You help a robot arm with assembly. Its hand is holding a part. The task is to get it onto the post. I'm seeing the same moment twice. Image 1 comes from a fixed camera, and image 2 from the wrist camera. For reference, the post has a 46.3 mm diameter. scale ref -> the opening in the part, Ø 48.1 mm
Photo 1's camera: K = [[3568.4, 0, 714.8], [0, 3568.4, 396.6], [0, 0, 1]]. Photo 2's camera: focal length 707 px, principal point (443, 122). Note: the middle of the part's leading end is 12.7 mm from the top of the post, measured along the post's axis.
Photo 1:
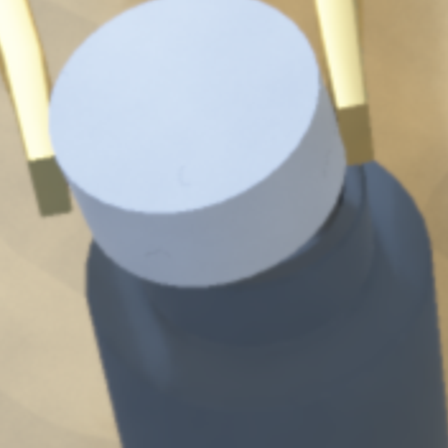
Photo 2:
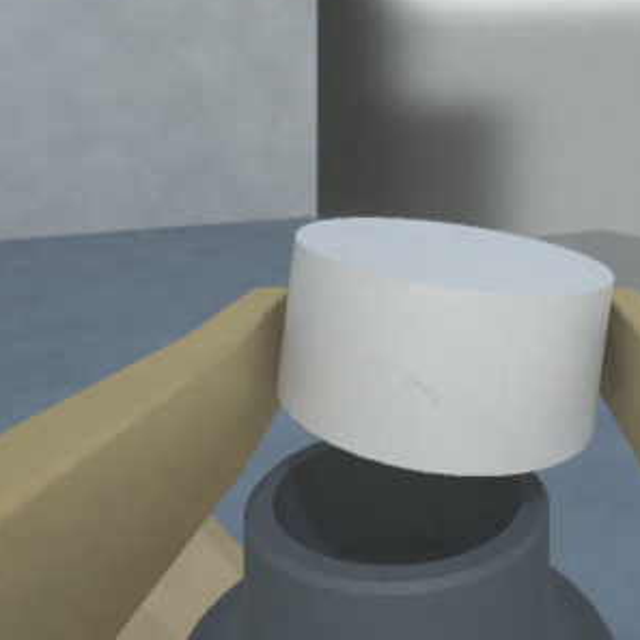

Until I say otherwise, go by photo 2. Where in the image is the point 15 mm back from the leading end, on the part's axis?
(447, 303)

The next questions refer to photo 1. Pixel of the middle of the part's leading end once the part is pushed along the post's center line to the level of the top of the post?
(221, 216)

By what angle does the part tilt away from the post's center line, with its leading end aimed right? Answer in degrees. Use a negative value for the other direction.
+8

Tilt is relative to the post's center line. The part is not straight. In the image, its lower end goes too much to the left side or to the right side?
right

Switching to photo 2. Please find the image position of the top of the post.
(398, 489)

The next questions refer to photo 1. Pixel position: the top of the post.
(246, 189)

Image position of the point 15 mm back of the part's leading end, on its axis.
(194, 128)

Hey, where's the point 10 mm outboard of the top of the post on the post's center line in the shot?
(240, 158)

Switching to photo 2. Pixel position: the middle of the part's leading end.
(435, 394)

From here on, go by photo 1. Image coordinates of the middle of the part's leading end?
(214, 176)

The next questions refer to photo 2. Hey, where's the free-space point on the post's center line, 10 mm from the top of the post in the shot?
(398, 424)

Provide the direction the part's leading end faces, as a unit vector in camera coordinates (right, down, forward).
[-0.13, 0.99, 0.02]

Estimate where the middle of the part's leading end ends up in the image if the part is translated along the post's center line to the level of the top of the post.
(435, 472)

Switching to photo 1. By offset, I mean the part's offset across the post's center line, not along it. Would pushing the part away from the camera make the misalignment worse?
No
